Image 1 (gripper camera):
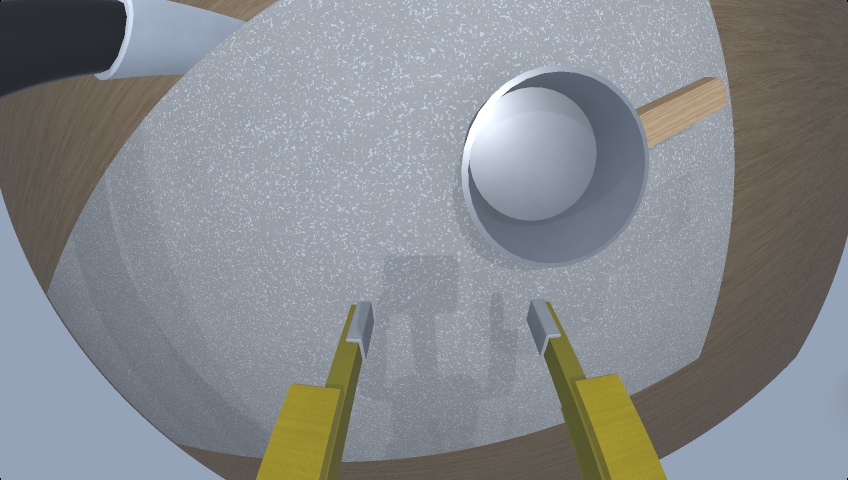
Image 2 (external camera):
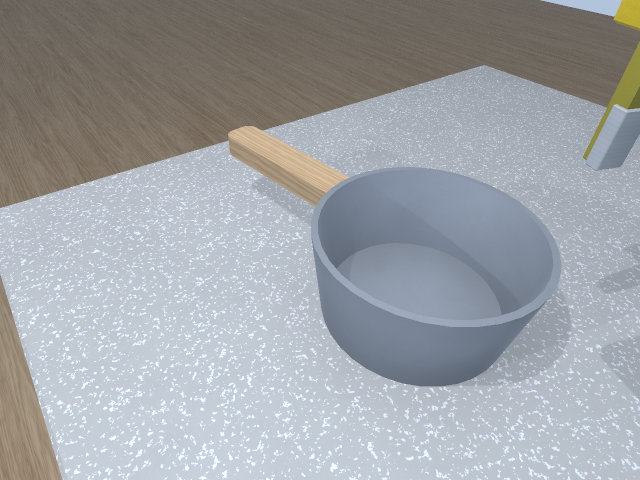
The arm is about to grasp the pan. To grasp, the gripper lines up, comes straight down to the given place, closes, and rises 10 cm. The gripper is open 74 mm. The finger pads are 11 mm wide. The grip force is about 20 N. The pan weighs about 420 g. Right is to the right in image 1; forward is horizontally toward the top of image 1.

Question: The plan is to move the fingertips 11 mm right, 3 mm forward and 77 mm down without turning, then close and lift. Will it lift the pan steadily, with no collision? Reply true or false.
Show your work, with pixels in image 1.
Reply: Open fingertips: [406, 236] and [513, 235]
Their height above the table: 22 mm
Way in: a finger hits the pan at [526, 264].
Answer: false

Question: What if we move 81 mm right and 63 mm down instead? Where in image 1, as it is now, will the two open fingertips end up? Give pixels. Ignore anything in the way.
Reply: [512, 250] and [606, 248]

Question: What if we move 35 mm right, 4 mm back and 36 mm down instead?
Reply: [443, 279] and [563, 275]

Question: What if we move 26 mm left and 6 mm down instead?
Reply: [325, 301] and [474, 303]

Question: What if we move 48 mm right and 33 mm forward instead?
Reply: [481, 251] and [628, 248]
